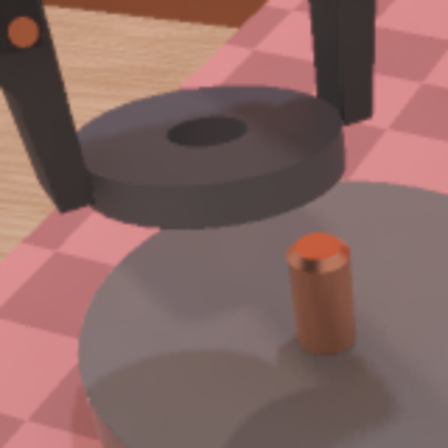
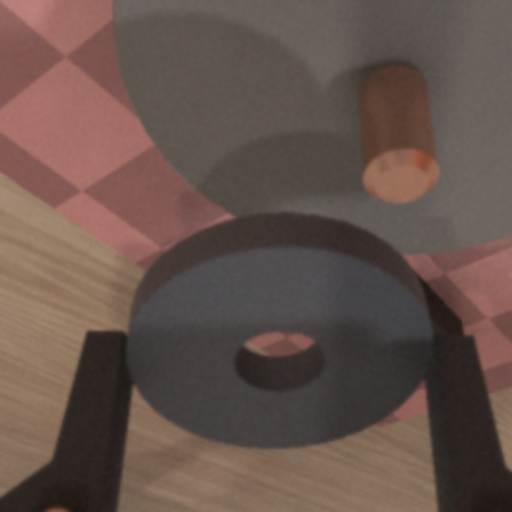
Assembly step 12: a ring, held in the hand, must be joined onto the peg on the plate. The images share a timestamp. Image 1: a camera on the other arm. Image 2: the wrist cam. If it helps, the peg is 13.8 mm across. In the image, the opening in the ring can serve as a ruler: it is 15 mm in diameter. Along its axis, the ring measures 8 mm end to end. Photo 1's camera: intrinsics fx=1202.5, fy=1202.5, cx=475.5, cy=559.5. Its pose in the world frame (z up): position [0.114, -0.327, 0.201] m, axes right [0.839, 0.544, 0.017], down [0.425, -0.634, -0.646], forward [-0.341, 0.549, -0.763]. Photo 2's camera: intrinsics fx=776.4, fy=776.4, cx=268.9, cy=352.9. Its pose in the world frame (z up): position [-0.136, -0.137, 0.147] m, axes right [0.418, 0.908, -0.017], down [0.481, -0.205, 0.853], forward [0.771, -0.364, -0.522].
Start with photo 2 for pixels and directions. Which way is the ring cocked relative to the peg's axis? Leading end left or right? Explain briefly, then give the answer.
Leading end at (278, 327)
10 mm back along its center line: (280, 372)
If it were straight, that would be at (277, 378)
The difference has a component of 4.0 px right
At about 6.13 px/mm, that's 4.0 / 6.13 = 0.7 mm
Its rear end leans asin(0.7 / 10) = 4° that way, so its leading end points left
Final answer: left

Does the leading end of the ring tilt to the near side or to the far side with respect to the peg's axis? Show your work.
If it were straight, the ring would be seen about 57° from end-on
It's seen about 47° from end-on
Its rear end leans 57 - 47 = 10° to the near side, so its leading end points to the far side
Final answer: far side

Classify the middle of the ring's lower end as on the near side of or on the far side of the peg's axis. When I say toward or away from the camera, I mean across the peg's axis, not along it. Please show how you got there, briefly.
Photo 2: leading end at (278, 327), peg at (401, 184)
Photo 1: leading end at (214, 173), peg at (317, 246)
Let g be the gap along the axis, d the offset away from photo 2's camera, and s the offset to the right in photo 2
s ≈ -22.7 mm
In photo 2 it looks 20.8 mm out along the axis: 0.73 g + 0.68 d + 0.07 s = 20.8
In photo 1 it looks 14.6 mm out along the axis: 0.82 g - 0.49 d + 0.29 s = 14.6
Solving: g = 27.7 mm, d = 3.2 mm
Final answer: far side

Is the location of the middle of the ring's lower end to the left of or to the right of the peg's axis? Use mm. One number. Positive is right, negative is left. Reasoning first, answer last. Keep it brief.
Leading end at (278, 327), peg at (401, 184)
Gap along the axis ≈ 27.7 mm
Pushed straight on, it lands at (279, 204)
Its miss has a component of 122.7 px left
Scale that way ≈ 5.42 px/mm
Offset = 122.7 / 5.42 = 22.6 mm
Final answer: -22.6
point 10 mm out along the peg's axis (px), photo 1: (313, 205)
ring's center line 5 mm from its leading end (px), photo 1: (210, 147)
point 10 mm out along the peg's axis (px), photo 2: (405, 227)
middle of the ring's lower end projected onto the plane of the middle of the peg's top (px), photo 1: (234, 292)

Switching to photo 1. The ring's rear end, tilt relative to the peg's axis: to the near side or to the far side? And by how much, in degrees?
far side, 10 degrees

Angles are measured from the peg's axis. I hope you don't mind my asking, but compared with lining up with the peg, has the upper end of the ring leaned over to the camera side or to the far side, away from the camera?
Far side
